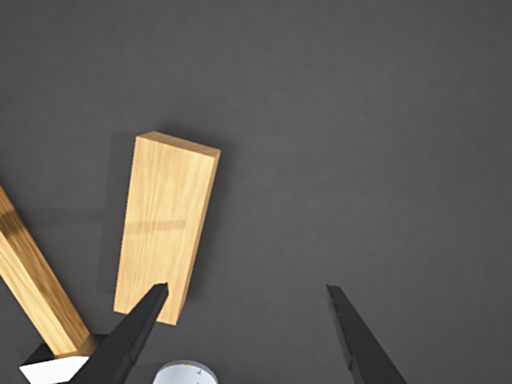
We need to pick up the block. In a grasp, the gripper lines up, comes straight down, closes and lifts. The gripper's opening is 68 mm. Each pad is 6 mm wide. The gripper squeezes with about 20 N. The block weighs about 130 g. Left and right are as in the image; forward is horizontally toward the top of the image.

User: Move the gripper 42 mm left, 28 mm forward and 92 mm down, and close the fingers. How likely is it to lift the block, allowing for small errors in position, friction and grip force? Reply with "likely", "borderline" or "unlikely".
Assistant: unlikely

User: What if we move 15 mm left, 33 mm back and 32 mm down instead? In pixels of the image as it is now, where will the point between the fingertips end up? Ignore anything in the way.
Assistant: (225, 298)
